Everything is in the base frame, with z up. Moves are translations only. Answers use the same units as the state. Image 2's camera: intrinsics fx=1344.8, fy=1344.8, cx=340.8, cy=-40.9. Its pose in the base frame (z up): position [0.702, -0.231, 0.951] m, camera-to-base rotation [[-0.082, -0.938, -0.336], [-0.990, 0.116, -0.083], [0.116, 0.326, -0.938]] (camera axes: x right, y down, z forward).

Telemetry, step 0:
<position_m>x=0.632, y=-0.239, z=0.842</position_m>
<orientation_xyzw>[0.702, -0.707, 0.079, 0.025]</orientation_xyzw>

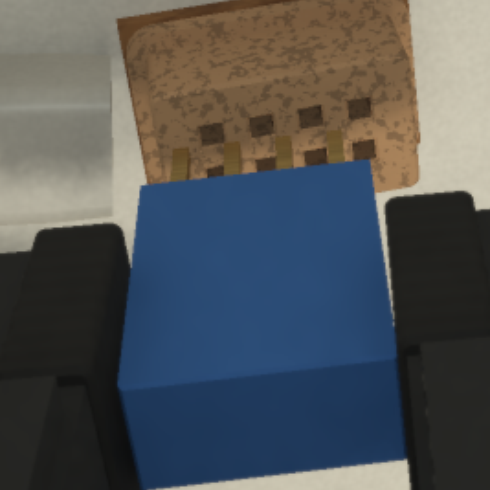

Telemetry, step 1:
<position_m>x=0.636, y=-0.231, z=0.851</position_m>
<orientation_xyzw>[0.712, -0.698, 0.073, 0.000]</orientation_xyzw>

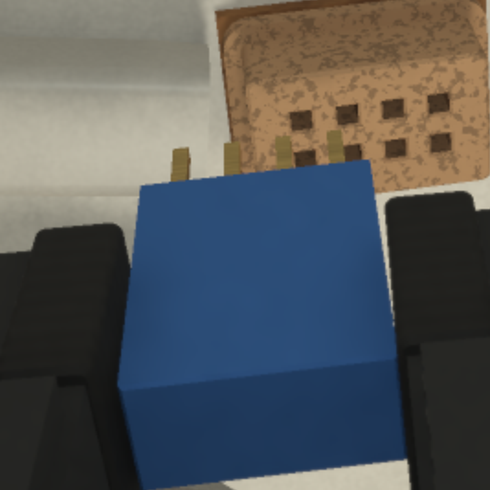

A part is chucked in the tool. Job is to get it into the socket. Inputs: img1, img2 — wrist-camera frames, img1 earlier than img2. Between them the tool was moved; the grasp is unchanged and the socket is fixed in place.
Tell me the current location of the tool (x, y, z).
x=0.636, y=-0.231, z=0.851
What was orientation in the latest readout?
[0.712, -0.698, 0.073, 0.000]
